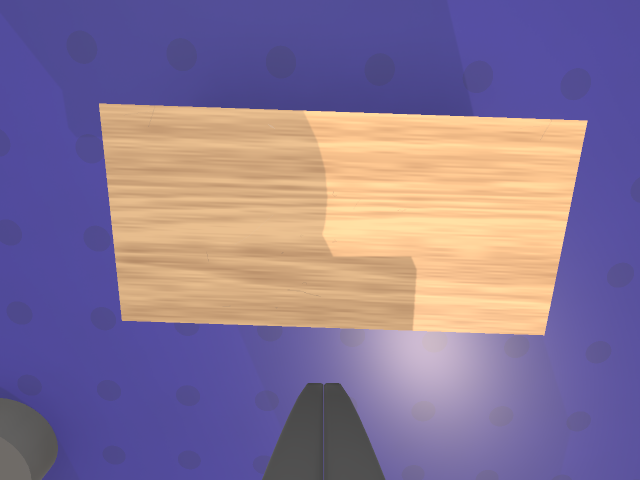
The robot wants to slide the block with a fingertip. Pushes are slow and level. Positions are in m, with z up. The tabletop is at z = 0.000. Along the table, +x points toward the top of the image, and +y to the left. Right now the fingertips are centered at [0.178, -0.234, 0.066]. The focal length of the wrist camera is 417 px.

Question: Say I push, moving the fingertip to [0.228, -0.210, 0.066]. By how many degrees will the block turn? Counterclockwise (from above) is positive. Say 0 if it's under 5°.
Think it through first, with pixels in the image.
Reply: The push goes from [323, 390] to [251, 258].
In the image, it goes mostly up.
The center of mass is at [334, 200]. Projected to the push's height, it's at [336, 214].
The push's line passes left of the center of mass.
Pushing up, left of the center of mass, turns it clockwise.
Answer: -19

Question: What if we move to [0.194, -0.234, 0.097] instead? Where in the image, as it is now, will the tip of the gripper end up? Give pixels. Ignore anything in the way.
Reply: [323, 406]

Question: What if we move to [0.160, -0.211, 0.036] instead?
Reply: [271, 382]

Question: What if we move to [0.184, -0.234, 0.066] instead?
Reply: [323, 375]

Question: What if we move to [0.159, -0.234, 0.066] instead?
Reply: [323, 433]
